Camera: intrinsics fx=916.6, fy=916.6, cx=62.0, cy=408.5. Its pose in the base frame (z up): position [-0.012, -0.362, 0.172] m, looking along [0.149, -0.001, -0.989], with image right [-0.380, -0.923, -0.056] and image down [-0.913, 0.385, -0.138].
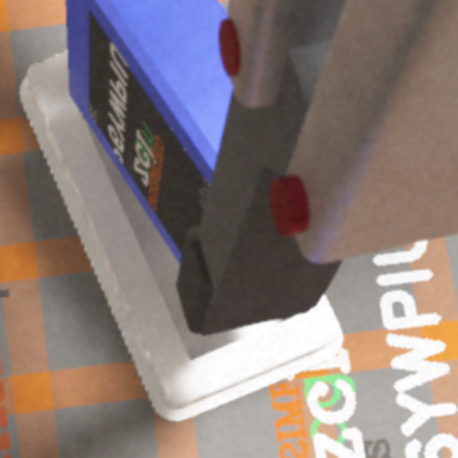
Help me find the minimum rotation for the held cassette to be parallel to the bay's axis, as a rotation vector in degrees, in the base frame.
[-5, -8, 0]
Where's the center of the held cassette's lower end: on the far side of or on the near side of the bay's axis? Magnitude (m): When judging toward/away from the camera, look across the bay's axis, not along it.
Near side, 0.003 m
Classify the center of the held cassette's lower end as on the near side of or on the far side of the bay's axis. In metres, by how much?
Near side, 0.003 m
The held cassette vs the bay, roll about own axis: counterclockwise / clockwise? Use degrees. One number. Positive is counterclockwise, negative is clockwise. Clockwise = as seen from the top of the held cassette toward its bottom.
7
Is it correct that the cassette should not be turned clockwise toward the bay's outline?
No
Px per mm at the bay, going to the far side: 5.1
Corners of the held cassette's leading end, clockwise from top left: [78, 101], [138, 72], [288, 290], [224, 324]
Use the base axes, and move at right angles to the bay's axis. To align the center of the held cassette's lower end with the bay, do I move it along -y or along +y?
-y
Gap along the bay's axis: 0.010 m
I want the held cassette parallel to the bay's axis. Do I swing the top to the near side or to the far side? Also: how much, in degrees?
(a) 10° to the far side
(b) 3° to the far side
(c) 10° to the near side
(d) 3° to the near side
c
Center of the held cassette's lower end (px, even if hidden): [179, 192]
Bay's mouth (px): [178, 198]
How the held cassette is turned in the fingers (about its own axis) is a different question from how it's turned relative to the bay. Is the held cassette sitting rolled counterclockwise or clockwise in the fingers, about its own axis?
Counterclockwise
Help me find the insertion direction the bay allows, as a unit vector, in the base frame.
[0.00, 0.00, -1.00]
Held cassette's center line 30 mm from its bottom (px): [197, 83]
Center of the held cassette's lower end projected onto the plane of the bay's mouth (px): [175, 212]
